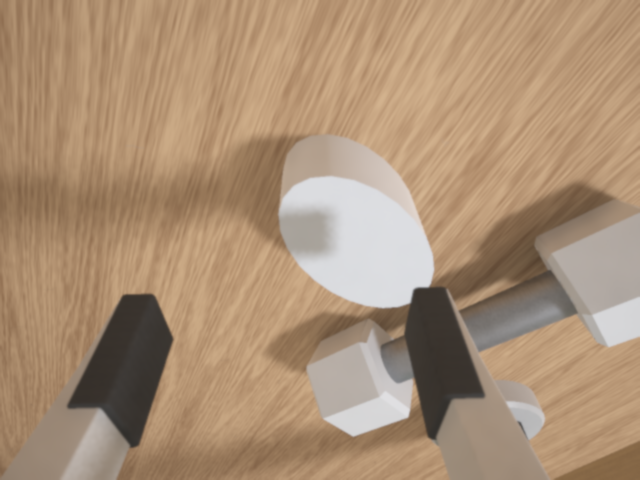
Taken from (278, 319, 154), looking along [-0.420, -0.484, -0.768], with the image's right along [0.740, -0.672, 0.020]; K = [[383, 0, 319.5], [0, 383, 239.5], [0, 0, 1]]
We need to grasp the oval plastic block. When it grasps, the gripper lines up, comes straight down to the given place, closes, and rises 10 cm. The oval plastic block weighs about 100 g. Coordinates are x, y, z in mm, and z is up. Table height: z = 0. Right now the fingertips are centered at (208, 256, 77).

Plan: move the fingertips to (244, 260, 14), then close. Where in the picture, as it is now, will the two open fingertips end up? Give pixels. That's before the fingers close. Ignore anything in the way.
(255, 141) and (447, 137)

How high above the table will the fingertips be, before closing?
14 mm

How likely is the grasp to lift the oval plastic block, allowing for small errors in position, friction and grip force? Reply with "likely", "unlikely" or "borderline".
unlikely

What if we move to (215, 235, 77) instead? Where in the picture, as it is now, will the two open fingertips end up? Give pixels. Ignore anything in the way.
(231, 337) and (459, 331)

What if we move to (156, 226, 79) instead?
(153, 413) and (340, 408)

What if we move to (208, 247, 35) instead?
(214, 243) and (399, 239)
